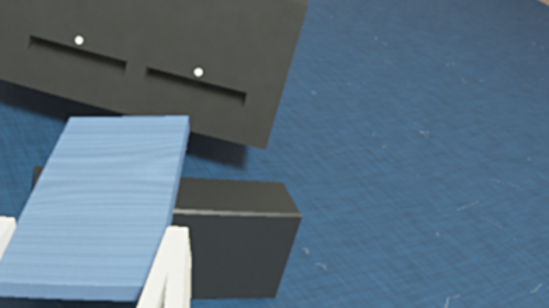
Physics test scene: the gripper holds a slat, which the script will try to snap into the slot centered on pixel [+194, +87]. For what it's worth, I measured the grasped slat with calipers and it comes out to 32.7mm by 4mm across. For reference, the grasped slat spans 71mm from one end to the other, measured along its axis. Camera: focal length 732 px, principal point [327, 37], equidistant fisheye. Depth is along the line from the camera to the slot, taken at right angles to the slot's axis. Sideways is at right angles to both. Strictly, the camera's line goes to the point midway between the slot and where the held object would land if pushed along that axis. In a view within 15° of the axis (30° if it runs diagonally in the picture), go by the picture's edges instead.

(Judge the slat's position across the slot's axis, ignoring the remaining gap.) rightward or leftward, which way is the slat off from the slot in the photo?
leftward
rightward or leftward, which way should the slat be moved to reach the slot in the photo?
rightward
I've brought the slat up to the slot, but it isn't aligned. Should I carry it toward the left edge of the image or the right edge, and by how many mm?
The right edge, 14.2 mm
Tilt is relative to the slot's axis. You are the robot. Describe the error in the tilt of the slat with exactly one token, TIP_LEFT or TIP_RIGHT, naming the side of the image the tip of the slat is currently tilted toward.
TIP_LEFT
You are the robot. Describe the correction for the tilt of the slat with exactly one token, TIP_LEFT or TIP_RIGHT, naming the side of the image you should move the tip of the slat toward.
TIP_RIGHT
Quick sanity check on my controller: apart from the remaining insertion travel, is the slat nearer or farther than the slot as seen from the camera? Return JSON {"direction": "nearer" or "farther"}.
{"direction": "nearer"}
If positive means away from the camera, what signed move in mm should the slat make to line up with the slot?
+2.3 mm
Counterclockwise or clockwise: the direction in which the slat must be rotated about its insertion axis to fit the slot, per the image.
clockwise
